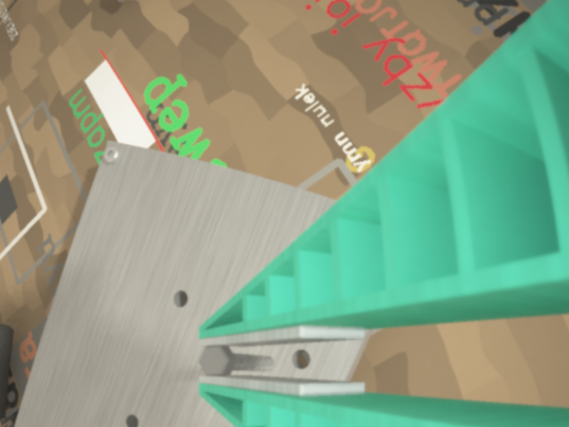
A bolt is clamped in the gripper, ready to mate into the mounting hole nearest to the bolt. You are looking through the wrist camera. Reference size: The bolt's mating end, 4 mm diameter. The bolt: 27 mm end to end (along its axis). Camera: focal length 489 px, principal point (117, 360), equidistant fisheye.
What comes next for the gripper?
Shift the bolt 1.1 mm toward the top of the picture and 4.0 mm nearer to the camera. Then slide it straight in.
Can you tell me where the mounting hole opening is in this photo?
(301, 359)
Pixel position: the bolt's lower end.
(268, 363)
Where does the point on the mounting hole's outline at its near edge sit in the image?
(310, 359)
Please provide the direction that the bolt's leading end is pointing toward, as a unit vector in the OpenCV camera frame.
[0.67, 0.03, 0.74]
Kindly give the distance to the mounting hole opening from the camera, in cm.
13.7 cm
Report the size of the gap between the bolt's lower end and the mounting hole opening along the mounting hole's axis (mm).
14.4
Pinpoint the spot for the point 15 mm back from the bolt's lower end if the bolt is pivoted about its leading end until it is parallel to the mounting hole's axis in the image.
(242, 363)
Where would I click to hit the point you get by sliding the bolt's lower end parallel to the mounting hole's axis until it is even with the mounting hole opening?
(287, 363)
